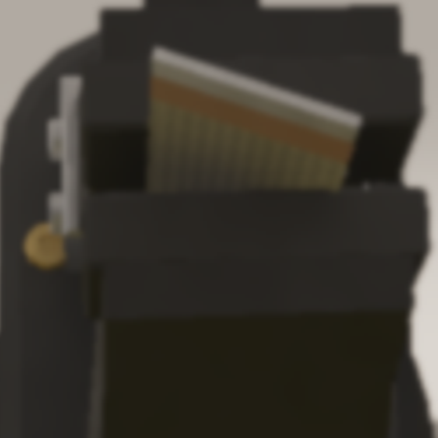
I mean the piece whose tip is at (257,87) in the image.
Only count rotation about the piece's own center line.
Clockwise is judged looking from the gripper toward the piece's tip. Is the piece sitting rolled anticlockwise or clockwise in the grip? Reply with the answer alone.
Anticlockwise
